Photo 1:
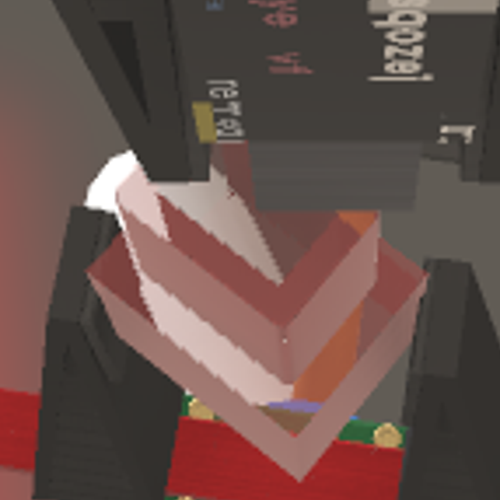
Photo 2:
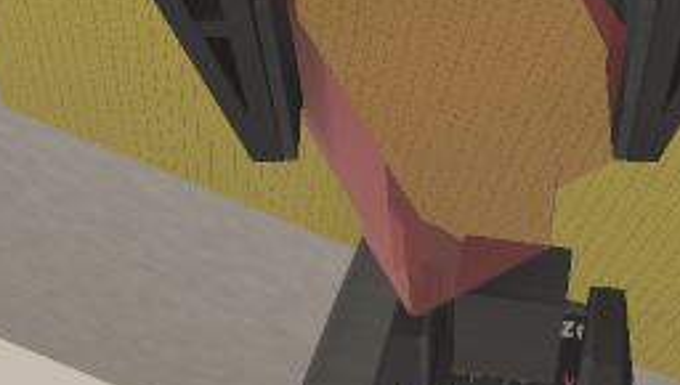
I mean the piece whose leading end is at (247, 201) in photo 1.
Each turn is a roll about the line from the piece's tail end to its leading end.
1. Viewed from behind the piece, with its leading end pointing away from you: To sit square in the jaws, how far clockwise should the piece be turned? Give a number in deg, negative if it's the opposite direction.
30

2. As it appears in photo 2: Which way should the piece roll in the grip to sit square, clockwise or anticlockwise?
clockwise

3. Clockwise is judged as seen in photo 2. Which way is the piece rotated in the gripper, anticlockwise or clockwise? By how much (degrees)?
anticlockwise, 30°

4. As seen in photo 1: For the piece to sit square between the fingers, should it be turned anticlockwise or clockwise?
anticlockwise
